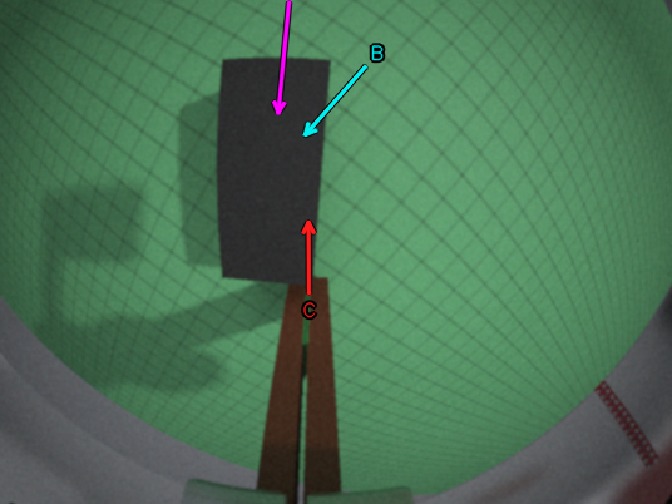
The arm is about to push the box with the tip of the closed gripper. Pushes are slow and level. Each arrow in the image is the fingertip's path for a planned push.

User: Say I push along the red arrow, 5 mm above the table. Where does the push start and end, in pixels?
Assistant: From [309, 293] to [308, 222]

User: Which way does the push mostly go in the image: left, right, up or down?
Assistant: up

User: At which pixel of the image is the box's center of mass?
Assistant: [275, 169]

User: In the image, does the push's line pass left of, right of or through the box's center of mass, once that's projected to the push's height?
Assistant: Right of it

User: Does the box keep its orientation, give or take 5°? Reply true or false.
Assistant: false
